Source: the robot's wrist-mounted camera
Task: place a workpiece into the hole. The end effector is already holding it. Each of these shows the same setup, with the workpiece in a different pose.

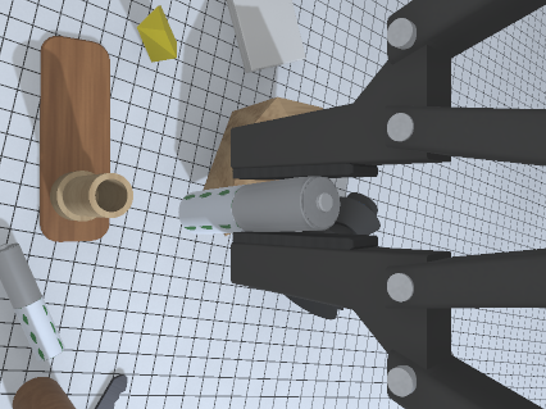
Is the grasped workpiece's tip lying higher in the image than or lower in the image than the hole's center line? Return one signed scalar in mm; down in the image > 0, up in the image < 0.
4.7
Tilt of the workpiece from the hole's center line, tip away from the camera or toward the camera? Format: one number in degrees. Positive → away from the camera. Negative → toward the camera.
-4
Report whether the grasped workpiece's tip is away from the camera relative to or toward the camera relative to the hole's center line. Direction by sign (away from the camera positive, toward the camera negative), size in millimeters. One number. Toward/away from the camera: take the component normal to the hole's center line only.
-0.8
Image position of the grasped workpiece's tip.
(196, 212)
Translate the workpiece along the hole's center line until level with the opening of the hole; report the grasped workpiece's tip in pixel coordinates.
(109, 209)
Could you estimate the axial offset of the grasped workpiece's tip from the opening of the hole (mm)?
61.7 mm

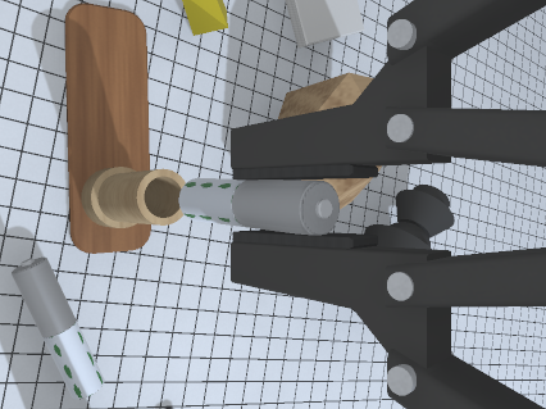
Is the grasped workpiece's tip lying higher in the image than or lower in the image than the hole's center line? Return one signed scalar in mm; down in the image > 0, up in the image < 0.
0.6
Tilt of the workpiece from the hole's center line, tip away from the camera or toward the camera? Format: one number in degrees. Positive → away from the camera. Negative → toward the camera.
-4
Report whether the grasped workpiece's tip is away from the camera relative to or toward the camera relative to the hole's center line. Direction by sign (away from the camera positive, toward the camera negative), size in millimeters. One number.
1.4
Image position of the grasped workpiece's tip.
(196, 199)
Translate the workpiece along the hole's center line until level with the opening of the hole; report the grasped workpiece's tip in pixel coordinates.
(168, 199)
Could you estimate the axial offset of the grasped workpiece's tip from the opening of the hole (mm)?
16.1 mm

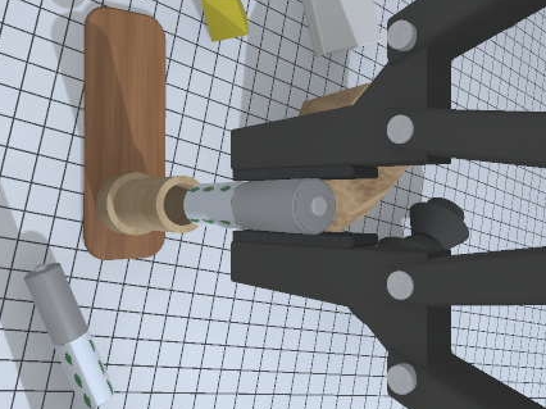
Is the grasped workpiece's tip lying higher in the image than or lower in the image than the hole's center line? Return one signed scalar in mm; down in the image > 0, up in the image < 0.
0.0
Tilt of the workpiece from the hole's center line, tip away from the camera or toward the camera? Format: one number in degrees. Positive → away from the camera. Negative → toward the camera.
0
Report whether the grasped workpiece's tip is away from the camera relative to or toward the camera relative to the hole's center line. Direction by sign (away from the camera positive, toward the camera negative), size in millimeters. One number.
0.0
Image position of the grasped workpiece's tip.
(202, 204)
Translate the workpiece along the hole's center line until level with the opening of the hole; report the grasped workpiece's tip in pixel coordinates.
(183, 204)
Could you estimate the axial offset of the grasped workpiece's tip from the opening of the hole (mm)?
10.4 mm

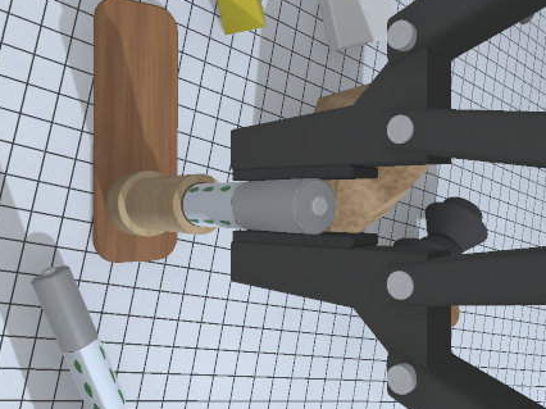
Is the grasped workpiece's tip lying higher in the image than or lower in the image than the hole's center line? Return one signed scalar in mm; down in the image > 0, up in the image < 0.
0.2
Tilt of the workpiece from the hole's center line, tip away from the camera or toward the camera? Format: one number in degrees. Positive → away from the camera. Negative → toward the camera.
0
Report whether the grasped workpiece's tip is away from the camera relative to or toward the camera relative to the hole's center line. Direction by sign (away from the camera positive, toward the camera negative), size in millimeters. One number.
-0.1
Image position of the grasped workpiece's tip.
(201, 204)
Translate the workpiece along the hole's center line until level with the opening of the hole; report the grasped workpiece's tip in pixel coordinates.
(200, 204)
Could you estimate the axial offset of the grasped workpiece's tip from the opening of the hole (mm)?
0.4 mm

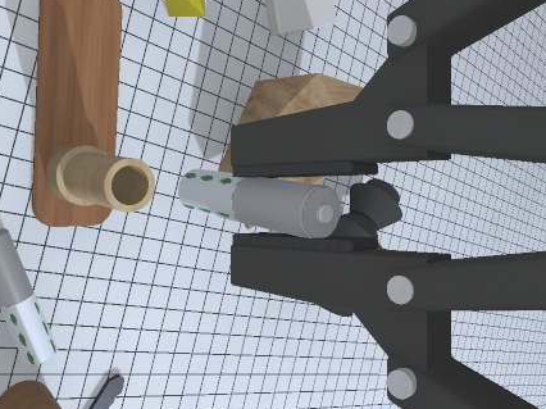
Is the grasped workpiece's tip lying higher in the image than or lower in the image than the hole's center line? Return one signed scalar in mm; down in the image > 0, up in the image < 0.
-2.3
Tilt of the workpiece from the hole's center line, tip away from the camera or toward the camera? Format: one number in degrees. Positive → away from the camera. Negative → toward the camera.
0
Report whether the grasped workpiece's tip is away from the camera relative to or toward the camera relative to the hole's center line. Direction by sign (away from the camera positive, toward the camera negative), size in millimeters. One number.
3.7
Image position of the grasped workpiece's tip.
(196, 189)
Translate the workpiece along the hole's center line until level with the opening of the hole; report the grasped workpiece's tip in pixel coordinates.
(144, 179)
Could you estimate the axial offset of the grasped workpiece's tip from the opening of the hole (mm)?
27.2 mm

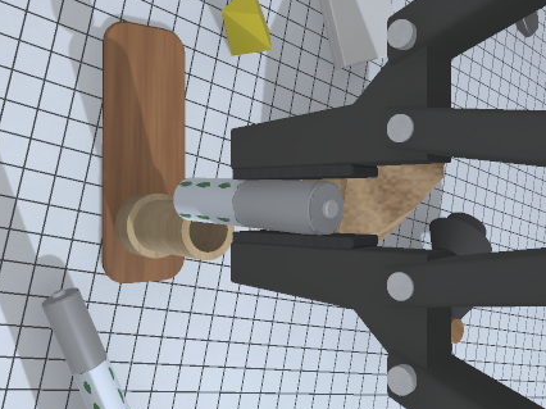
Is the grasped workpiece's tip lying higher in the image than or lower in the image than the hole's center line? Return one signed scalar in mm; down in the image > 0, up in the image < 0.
-7.6
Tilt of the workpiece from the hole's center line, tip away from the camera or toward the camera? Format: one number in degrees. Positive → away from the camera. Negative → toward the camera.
-8
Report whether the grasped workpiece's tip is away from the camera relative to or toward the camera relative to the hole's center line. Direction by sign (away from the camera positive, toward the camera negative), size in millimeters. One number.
-6.2
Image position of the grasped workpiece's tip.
(190, 199)
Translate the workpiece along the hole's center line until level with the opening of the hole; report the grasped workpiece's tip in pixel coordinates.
(188, 199)
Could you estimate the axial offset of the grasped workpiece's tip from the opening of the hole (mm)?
1.3 mm
